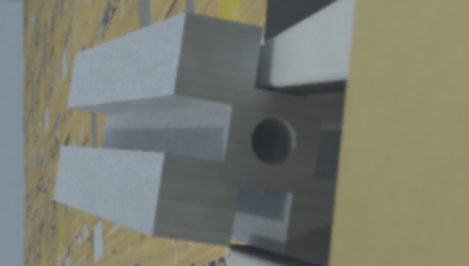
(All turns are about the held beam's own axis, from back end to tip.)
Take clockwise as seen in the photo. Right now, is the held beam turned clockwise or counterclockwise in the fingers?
Clockwise
